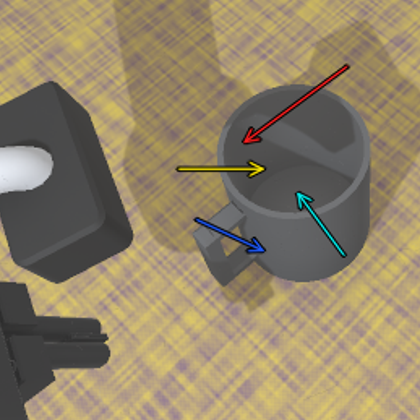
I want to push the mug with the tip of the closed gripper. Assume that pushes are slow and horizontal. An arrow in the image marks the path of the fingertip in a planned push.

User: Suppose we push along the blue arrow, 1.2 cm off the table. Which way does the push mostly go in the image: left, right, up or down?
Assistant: right

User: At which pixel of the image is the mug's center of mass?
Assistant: (293, 199)

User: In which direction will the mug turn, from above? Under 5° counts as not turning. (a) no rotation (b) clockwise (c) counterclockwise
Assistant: c
